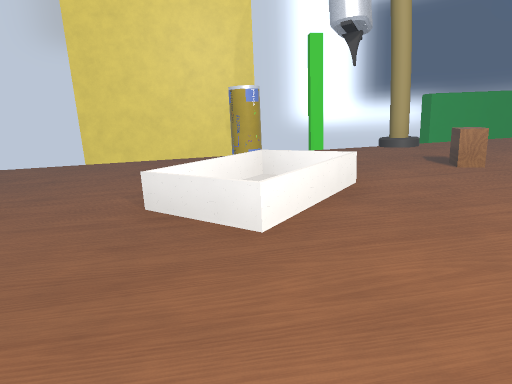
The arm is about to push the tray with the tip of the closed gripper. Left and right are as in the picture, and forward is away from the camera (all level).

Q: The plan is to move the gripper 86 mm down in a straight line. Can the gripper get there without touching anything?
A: Yes.
